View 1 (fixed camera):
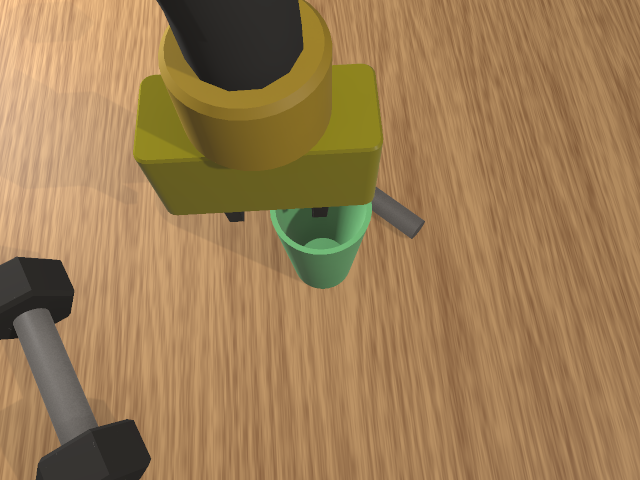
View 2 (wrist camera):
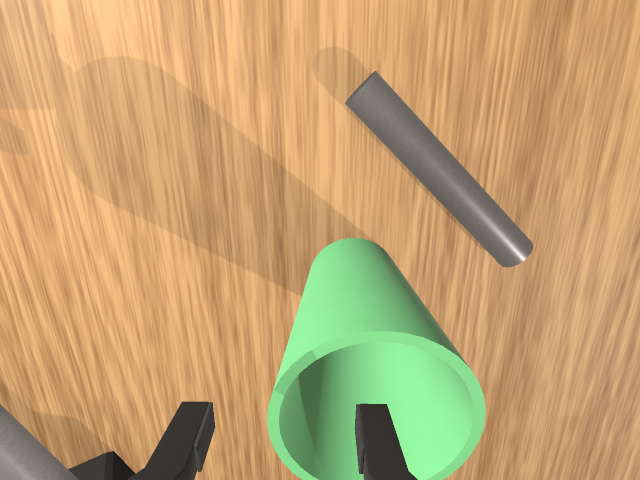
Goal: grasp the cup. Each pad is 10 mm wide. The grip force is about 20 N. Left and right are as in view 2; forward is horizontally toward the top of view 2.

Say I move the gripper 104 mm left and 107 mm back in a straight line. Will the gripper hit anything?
Yes
